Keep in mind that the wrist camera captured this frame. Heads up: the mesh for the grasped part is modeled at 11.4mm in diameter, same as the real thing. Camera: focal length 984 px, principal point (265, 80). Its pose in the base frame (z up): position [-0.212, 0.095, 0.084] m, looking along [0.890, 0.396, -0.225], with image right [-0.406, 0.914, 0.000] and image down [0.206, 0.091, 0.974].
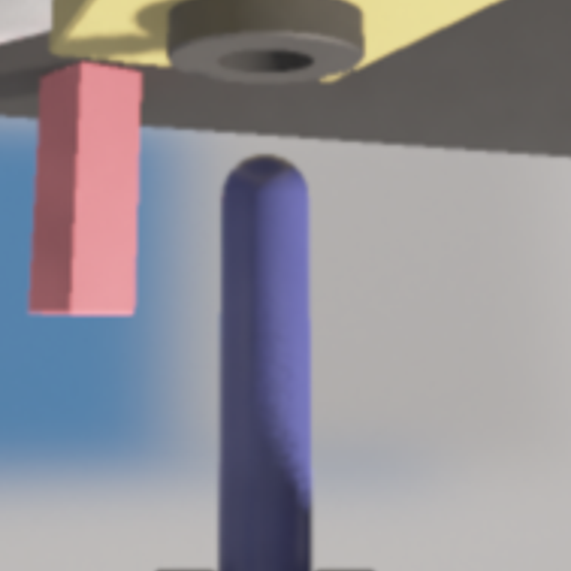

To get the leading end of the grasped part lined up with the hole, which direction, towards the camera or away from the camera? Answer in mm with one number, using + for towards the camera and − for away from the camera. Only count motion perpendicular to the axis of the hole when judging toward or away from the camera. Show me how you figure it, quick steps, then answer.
Tip at (265, 154), hole at (265, 61)
Gap along the axis ≈ 11.1 mm
Pushed straight in, it lands at (265, 72)
Its miss has a component of 11.0 px away from the camera
Scale that way ≈ 1.83 px/mm
Offset = 11.0 / 1.83 = 6.0 mm
Final answer: 6.0
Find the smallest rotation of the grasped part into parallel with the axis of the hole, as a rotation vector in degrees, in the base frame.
[0, 0, 0]
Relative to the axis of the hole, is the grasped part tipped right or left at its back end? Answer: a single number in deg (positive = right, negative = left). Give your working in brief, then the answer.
Tip at (265, 154)
30 mm back along its center line: (265, 394)
If it were straight, that would be at (265, 394)
The difference has a component of 0.0 px left
At about 8.07 px/mm, that's 0.0 / 8.07 = 0.0 mm
Its back end leans asin(0.0 / 30) = 0° that way
Final answer: 0
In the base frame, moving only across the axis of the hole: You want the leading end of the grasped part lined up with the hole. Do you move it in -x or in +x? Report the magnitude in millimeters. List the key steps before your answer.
Move right ≈ 0.1 mm, along [-0.41, 0.91, 0.00]
Move away from the camera ≈ -6.0 mm, along [0.91, 0.41, 0.00]
x: 0.1 × -0.41 + -6.0 × 0.91 = -5.5 mm
Final answer: 5.5 mm -x
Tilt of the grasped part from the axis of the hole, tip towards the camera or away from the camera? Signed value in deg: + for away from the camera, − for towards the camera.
0
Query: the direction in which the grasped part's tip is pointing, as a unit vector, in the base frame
[0.00, 0.00, -1.00]
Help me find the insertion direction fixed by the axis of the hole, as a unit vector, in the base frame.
[0.00, 0.00, -1.00]
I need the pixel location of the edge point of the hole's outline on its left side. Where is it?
(216, 61)
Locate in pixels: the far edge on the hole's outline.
(265, 73)
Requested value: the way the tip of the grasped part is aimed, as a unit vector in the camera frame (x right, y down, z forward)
[0.00, -0.97, 0.23]
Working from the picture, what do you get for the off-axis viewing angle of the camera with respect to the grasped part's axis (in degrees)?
81
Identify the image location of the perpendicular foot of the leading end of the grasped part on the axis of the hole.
(265, 147)
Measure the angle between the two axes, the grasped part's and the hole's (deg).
0
